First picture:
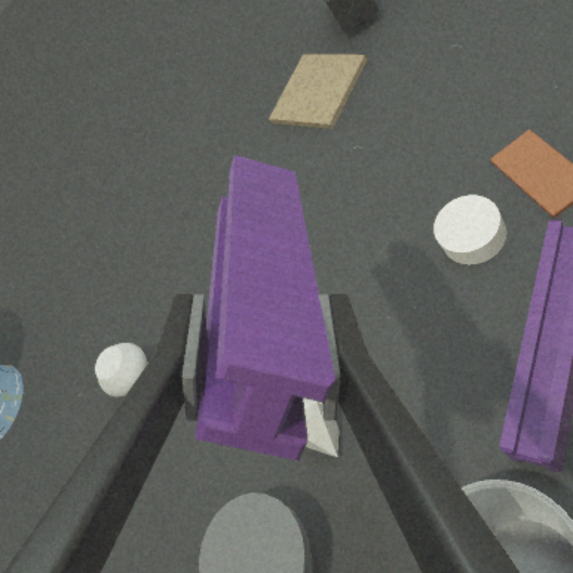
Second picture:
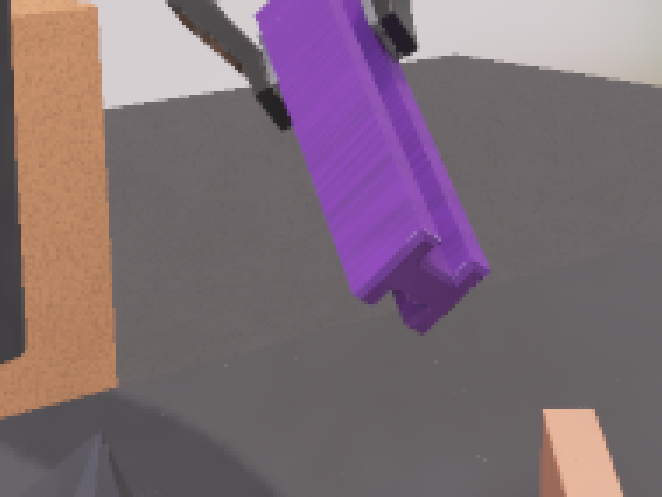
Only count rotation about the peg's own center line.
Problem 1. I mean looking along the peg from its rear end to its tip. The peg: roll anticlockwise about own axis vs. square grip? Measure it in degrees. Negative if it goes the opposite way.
-17.0
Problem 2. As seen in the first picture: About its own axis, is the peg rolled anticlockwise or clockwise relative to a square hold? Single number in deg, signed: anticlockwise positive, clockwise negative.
-17.0
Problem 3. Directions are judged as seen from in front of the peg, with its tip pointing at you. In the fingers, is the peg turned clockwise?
no
